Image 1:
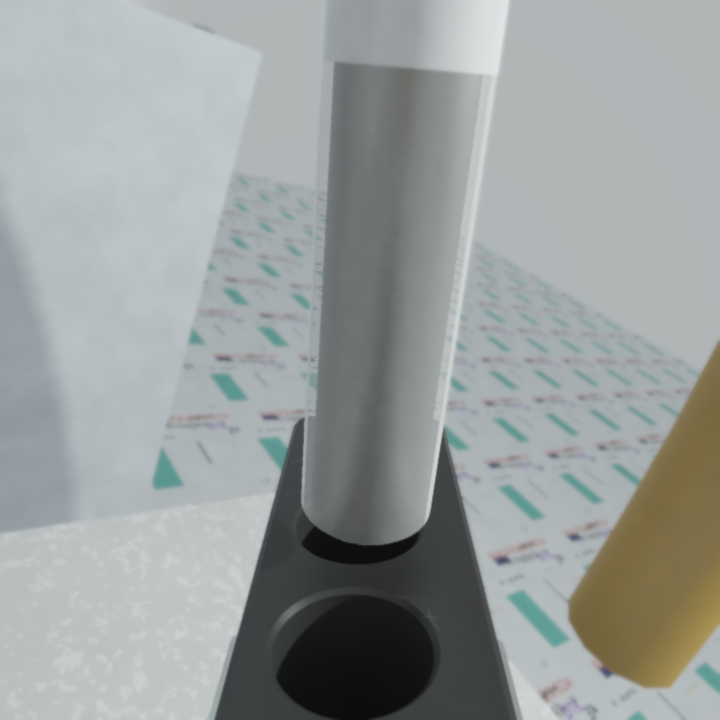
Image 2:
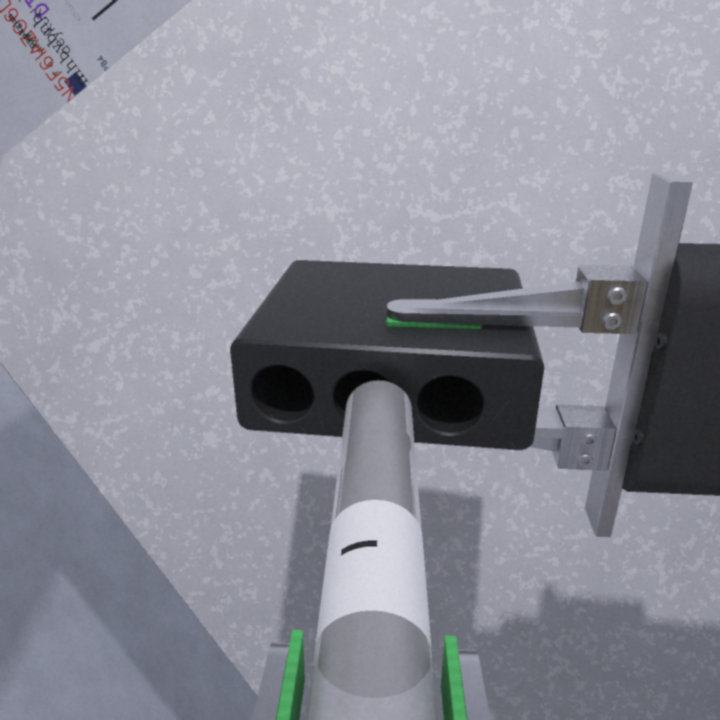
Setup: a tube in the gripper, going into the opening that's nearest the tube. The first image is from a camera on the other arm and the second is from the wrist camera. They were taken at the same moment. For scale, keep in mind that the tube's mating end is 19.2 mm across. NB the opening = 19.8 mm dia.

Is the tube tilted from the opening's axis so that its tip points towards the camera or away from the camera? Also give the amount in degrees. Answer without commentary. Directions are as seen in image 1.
6° away
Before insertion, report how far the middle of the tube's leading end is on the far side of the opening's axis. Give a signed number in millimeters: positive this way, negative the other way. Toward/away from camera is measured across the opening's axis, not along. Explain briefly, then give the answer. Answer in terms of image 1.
Image 1: tip at x=365, y=505, opening at x=357, y=522
Image 2: tip at x=378, y=408, opening at x=364, y=400
Let g be the gap along the axis, d the offset away from image 1's camera, and s the offset to the right in image 1
s ≈ 1.2 mm
In image 1 it looks 2.5 mm out along the axis: 0.83 g + 0.56 d = 2.5
In image 2 it looks 4.7 mm across the axis (right is positive): -0.97 d - 0.22 s = 4.7
Solving: g = 6.5 mm, d = -5.1 mm
Answer: -5.1
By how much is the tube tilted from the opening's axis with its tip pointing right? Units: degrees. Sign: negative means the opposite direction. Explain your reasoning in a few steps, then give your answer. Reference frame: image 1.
Tip at x=365, y=505
50 mm back along its center line: x=399, y=158
If it were straight, that would be at x=368, y=153
The difference has a component of 29.8 px right
At about 8.38 px/mm, that's 29.8 / 8.38 = 3.6 mm
Its back end leans asin(3.6 / 50) = 4° that way, so its tip points left
Answer: -4
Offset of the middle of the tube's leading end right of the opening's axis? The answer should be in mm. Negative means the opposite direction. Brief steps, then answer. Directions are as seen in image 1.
Tip at x=365, y=505, opening at x=357, y=522
Gap along the axis ≈ 6.5 mm
Pushed straight in, it lands at x=365, y=541
Its miss has a component of 7.5 px right
Scale that way ≈ 6.38 px/mm
Offset = 7.5 / 6.38 = 1.2 mm
Answer: 1.2
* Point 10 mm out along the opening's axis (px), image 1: x=357, y=467
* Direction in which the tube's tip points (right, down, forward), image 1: [-0.08, 0.90, 0.42]
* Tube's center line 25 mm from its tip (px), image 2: x=377, y=452
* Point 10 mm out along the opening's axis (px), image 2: x=360, y=417
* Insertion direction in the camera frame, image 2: [0.13, -0.44, 0.89]
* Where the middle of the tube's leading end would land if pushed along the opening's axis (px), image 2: x=381, y=398
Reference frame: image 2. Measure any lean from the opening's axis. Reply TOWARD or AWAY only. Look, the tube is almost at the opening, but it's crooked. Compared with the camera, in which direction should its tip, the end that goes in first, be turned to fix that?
TOWARD
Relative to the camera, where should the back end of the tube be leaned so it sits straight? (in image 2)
Away from the camera
